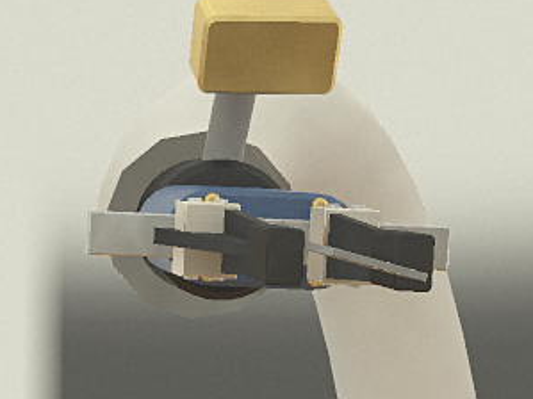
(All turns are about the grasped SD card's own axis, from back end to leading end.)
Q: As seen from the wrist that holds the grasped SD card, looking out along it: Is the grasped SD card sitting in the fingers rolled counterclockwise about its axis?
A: Yes
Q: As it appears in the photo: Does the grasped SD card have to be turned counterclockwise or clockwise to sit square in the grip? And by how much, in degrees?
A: 13.2° counterclockwise
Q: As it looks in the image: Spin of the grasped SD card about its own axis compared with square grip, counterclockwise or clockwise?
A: Clockwise
